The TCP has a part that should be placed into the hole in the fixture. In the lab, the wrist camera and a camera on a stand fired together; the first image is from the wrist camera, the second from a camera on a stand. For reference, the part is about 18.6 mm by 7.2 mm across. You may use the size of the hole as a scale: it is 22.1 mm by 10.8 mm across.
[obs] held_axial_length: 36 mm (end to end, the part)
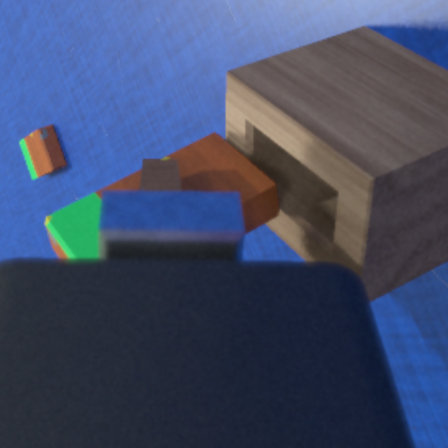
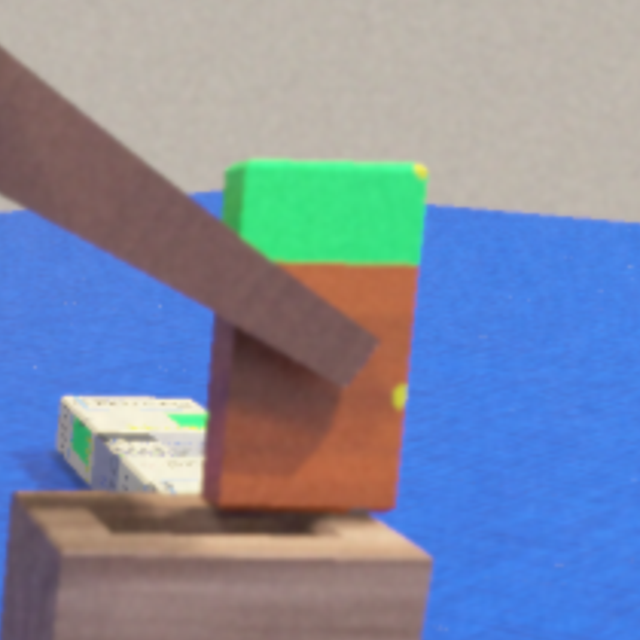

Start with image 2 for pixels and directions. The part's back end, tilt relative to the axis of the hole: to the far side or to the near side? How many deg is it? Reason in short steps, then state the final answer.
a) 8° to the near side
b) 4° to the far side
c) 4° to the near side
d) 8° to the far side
If it were straight, the part would be seen about 77° from end-on
It's seen about 85° from end-on
Its back end leans 85 - 77 = 8° to the far side, so its tip points to the near side
Answer: d
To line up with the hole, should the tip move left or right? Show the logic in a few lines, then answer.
Tip at [295, 509], hole at [210, 520]
Gap along the axis ≈ 0.6 mm
Pushed straight in, it lands at [294, 514]
Its miss has a component of 82.3 px right
Scale that way ≈ 9.88 px/mm
Offset = 82.3 / 9.88 = 8.3 mm
Answer: left
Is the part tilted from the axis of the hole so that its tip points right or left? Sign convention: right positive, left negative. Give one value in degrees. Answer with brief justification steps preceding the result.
Tip at [295, 509]
30 mm back along its center line: [320, 221]
If it were straight, that would be at [333, 223]
The difference has a component of 12.0 px left
At about 10.26 px/mm, that's 12.0 / 10.26 = 1.2 mm
Its back end leans asin(1.2 / 30) = 2° that way, so its tip points right
Answer: 2
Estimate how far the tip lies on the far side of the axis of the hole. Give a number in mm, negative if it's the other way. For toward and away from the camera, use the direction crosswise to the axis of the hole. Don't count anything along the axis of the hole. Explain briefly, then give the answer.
Image 2: tip at [295, 509], hole at [210, 520]
Image 1: tip at [248, 170], hole at [287, 184]
Let g be the gap along the axis, d the offset away from image 2's camera, and s the offset to the right in image 2
s ≈ 8.3 mm
In image 2 it looks 2.0 mm out along the axis: 0.97 g + 0.23 d = 2.0
In image 1 it looks -4.8 mm across the axis (down is positive): 0.44 d - 0.9 s = -4.8
Solving: g = 0.6 mm, d = 6.1 mm
Answer: 6.1
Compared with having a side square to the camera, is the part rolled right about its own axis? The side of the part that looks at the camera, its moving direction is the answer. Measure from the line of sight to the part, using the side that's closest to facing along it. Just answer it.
yes
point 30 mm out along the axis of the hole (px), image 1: [130, 250]
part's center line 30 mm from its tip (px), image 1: [101, 249]
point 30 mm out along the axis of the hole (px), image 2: [245, 231]
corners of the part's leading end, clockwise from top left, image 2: [207, 504], [364, 508], [385, 513], [223, 510]
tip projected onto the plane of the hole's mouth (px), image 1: [251, 169]
